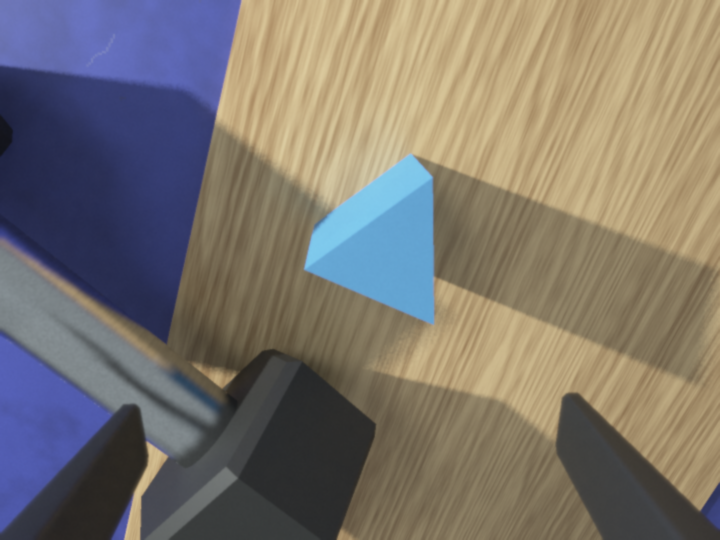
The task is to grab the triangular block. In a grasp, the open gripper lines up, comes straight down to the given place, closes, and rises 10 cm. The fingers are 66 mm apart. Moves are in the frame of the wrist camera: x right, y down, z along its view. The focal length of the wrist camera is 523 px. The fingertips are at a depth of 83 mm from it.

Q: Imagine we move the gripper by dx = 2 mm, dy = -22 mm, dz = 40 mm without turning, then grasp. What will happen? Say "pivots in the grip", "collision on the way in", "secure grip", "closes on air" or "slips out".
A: closes on air
